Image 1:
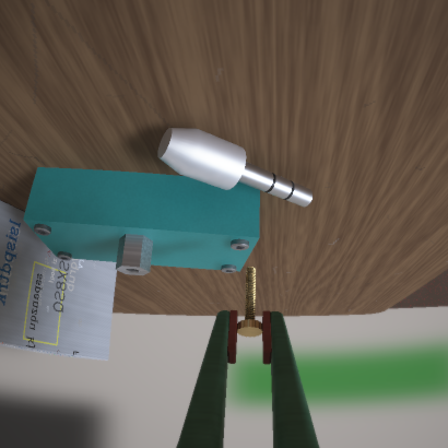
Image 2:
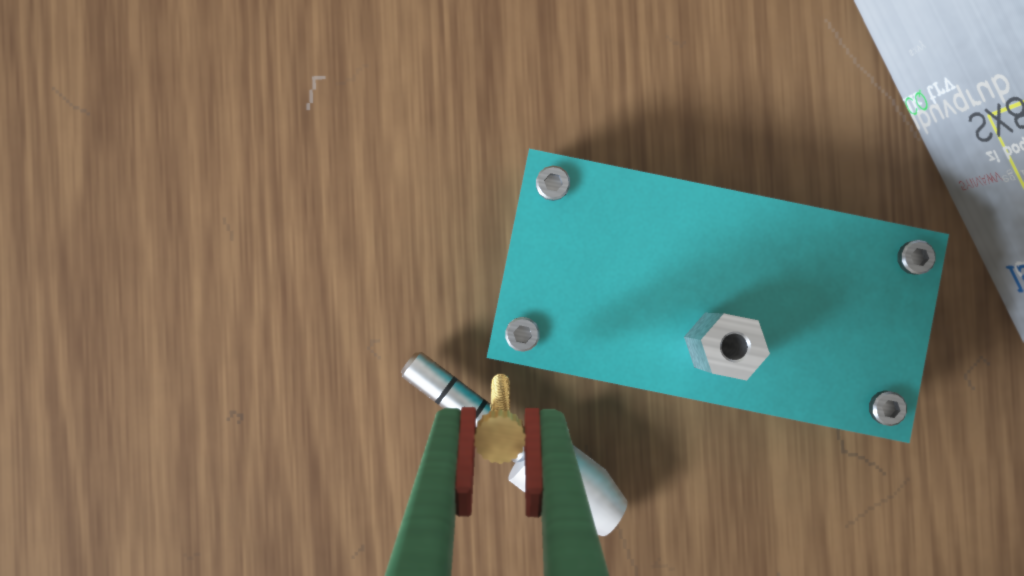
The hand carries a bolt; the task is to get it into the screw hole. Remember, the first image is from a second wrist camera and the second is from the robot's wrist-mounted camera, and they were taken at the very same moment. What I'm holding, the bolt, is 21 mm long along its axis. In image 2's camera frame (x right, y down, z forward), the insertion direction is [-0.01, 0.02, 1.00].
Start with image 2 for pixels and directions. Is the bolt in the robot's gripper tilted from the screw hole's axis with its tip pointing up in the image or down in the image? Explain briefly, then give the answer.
Tip at [500, 381]
20 mm back along its center line: [499, 438]
If it were straight, that would be at [500, 398]
The difference has a component of 41.1 px down in the image
At about 7.32 px/mm, that's 41.1 / 7.32 = 5.6 mm
Its rear end leans asin(5.6 / 20) = 16° that way, so its tip points up in the image
So: up
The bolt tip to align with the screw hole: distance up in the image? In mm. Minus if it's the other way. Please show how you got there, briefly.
Tip at [500, 381], screw hole at [735, 346]
Gap along the axis ≈ 0.5 mm
Pushed straight in, it lands at [500, 381]
Its miss has a component of 34.4 px down in the image
Scale that way ≈ 6.03 px/mm
Offset = 34.4 / 6.03 = 5.7 mm
So: +5.7
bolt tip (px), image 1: [250, 269]
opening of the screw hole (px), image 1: [132, 270]
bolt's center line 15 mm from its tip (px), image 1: [250, 313]
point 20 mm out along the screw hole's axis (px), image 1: [126, 331]
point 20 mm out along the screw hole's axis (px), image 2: [782, 355]
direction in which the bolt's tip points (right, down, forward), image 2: [-0.01, -0.26, 0.97]
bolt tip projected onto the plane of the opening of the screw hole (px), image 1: [250, 267]
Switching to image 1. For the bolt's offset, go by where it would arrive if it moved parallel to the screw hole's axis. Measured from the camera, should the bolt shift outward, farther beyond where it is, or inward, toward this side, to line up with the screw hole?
Outward
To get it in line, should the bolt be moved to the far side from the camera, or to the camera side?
To the far side from the camera, 13.1 mm.
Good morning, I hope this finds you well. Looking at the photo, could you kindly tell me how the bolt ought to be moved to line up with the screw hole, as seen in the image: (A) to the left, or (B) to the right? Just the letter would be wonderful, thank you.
A
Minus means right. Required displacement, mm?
37.2 mm
